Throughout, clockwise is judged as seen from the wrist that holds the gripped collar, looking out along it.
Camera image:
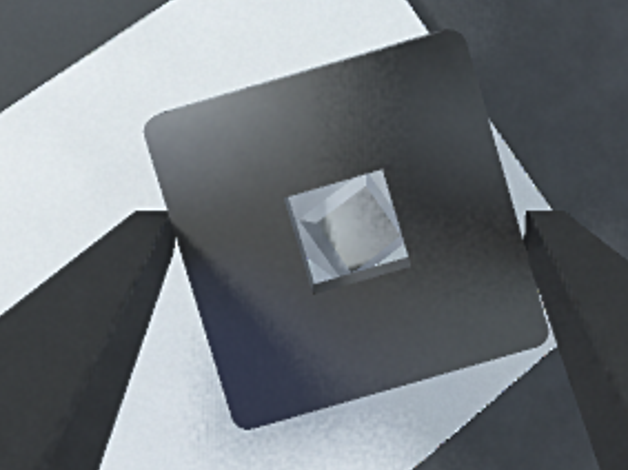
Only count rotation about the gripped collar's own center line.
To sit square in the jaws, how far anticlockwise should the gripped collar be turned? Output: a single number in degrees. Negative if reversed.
-16
